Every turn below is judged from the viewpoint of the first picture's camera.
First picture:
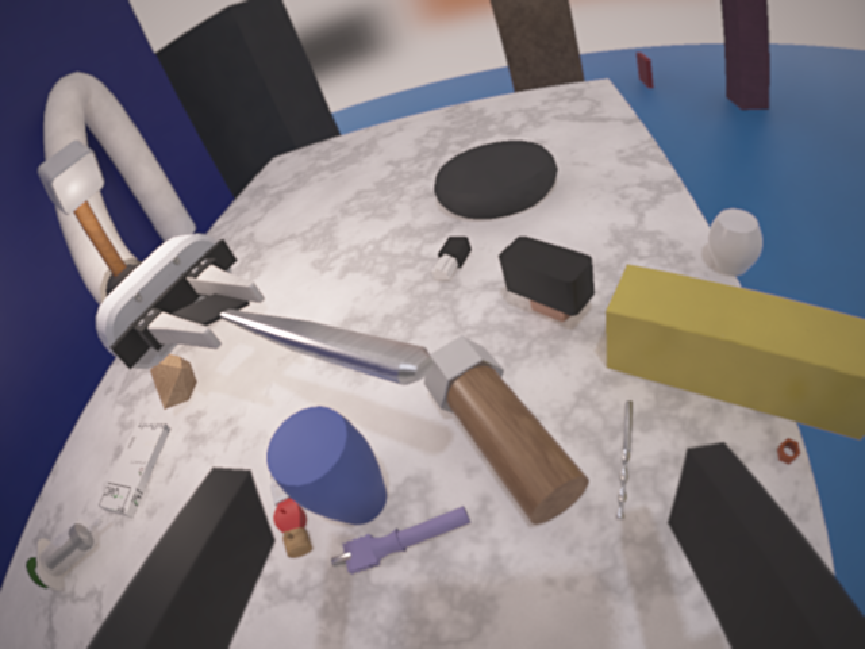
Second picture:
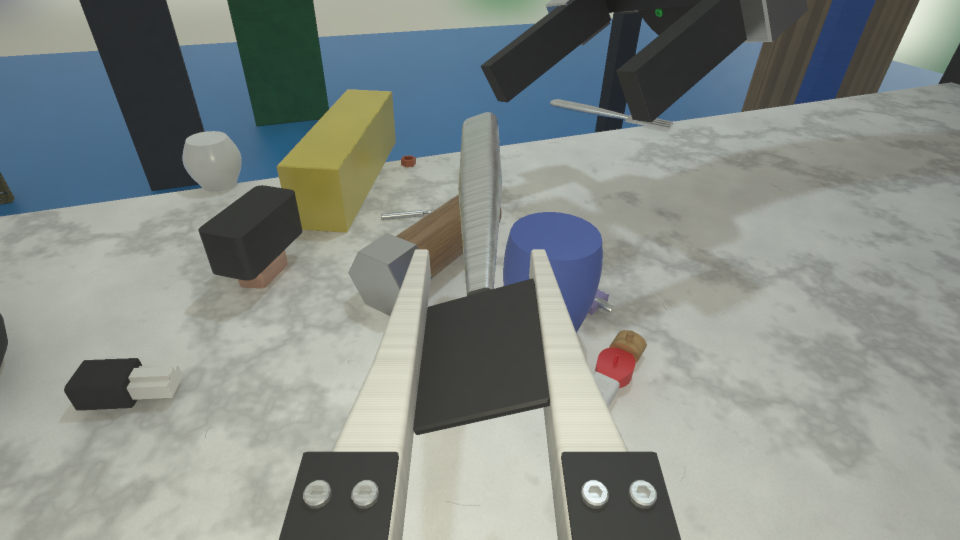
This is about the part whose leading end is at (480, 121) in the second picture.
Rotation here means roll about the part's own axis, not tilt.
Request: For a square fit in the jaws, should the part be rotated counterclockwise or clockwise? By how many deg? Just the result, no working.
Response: counterclockwise, 19 degrees

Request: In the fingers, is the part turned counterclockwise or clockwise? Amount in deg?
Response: clockwise, 19 degrees
